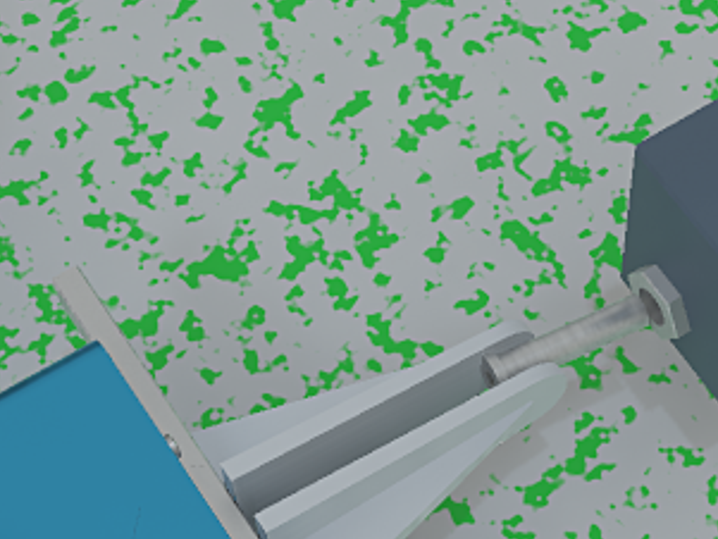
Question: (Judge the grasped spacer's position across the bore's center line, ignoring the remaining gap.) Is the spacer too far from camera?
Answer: Yes

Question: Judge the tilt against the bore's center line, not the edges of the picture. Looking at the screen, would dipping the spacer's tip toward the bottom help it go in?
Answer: No
